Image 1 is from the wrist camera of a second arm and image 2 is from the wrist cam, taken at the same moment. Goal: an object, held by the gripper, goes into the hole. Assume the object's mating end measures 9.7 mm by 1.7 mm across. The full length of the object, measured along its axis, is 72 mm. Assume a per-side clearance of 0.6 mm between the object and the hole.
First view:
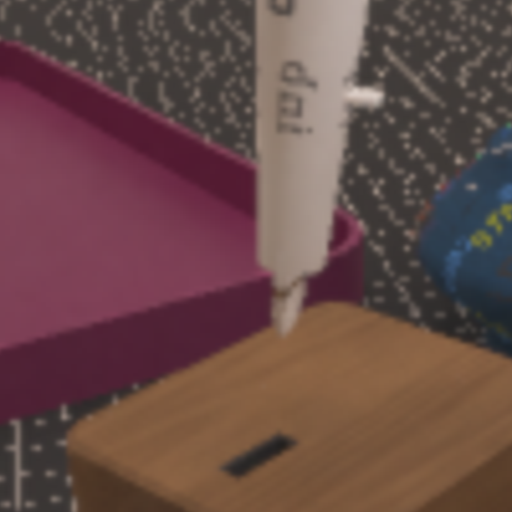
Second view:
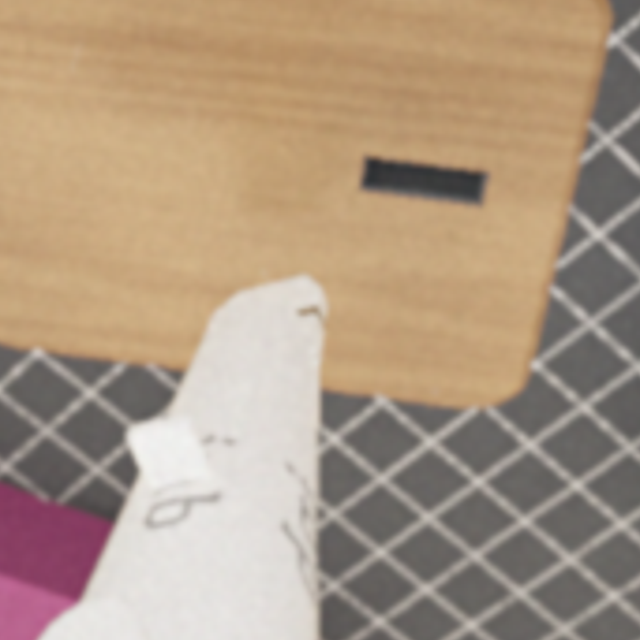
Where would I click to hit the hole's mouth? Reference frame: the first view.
[259, 455]

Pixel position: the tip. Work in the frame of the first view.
[287, 326]

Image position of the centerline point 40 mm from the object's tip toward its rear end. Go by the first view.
[309, 36]

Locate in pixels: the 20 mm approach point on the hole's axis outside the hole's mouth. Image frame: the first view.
[252, 315]

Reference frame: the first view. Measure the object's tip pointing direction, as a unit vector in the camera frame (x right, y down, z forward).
[-0.10, 0.92, 0.39]

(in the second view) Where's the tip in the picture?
[274, 289]

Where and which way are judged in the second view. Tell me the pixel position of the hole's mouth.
[423, 181]

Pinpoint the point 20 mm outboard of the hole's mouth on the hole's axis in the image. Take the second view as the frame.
[435, 304]

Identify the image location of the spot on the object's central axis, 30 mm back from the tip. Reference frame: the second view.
[222, 519]

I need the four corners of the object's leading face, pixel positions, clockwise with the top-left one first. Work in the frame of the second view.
[239, 293], [305, 275], [309, 286], [243, 303]

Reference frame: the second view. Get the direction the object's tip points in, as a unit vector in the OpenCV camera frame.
[0.12, -0.29, 0.95]

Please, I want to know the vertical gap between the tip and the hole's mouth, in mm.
11.8 mm

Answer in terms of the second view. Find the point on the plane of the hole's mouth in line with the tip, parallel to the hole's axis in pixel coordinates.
[282, 220]

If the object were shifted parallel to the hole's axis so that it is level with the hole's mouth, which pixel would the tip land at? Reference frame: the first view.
[289, 403]

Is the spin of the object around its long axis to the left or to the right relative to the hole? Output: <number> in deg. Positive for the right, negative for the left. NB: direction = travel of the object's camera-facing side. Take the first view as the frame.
26.3

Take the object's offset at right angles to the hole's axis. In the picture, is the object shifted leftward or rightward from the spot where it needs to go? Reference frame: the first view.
It's shifted rightward.

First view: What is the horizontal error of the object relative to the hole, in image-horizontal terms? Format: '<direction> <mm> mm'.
right 4.4 mm

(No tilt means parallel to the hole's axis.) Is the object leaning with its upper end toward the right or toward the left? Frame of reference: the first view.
Its upper end is leaning toward the right.

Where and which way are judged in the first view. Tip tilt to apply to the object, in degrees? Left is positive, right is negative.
-5.2°

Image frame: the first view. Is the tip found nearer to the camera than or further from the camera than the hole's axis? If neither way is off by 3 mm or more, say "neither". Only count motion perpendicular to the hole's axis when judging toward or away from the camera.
further

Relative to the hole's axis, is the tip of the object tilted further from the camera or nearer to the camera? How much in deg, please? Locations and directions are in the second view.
further, 4.6 degrees

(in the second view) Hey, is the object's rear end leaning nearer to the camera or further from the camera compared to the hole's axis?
nearer

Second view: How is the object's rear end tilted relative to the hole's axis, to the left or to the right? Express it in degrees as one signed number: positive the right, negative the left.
-2.6
